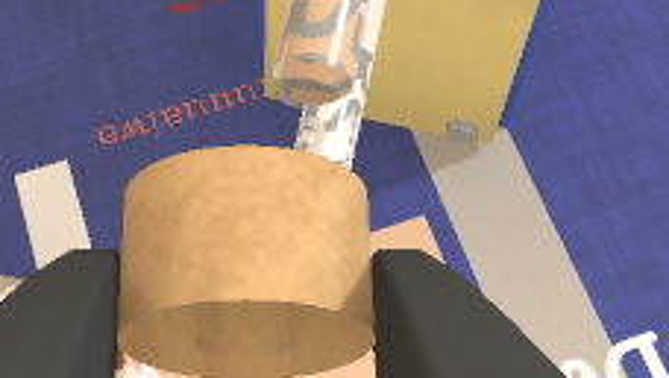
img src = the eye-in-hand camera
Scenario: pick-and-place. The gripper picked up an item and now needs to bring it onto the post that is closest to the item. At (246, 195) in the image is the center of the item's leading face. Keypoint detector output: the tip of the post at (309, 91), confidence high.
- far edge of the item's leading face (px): (236, 239)
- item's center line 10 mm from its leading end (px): (246, 320)
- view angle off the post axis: 63°
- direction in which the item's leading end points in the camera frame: [0.00, -0.81, 0.59]
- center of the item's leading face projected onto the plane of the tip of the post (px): (273, 86)
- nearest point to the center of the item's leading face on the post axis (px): (283, 200)
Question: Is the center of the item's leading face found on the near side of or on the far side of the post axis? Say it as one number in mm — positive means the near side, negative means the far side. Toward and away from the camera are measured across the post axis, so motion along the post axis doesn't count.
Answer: -0.9
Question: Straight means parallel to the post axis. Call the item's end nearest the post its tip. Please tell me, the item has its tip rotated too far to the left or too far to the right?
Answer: Too far to the left.
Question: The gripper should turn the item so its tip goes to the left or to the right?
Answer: So the tip goes to the right.
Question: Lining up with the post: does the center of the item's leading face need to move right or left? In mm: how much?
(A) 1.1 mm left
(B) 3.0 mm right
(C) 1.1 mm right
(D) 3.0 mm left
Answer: B
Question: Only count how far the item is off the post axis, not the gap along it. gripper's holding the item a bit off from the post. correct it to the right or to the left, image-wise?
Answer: to the right
